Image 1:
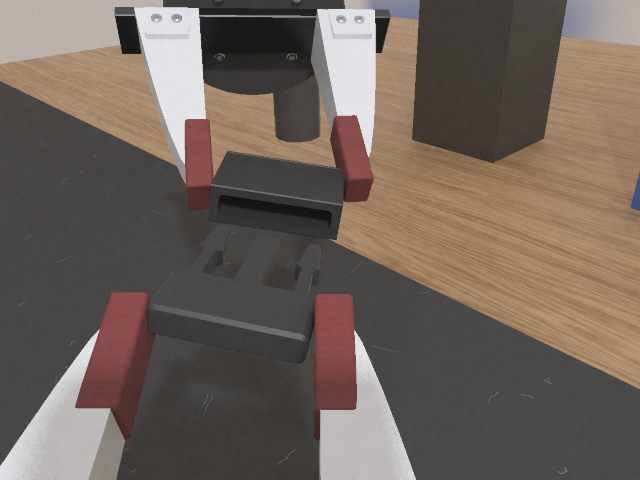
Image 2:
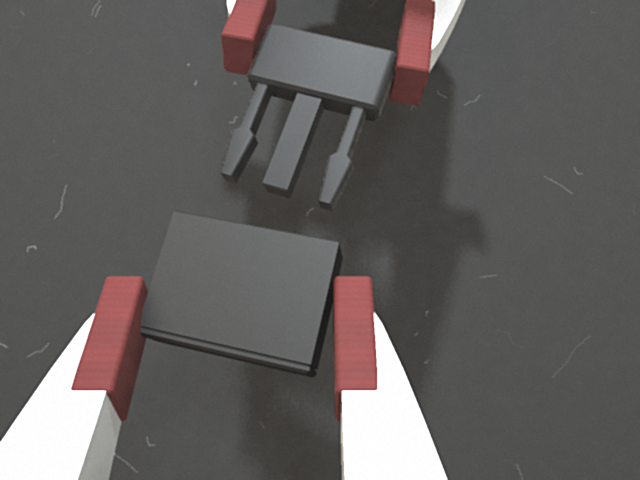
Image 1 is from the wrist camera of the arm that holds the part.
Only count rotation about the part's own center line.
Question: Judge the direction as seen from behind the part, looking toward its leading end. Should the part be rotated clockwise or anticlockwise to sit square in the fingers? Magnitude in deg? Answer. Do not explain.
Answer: Anticlockwise, 8°

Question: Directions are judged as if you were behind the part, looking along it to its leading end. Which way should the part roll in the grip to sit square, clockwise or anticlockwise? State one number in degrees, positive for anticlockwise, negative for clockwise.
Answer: 8
